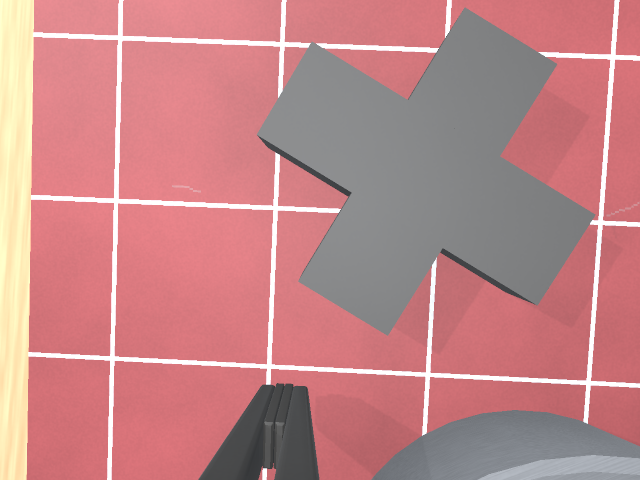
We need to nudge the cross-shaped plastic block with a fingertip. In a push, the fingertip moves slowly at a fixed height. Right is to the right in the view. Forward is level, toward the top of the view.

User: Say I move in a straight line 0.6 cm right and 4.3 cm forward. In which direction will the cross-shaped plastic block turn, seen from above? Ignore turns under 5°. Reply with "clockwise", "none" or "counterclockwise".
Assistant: clockwise
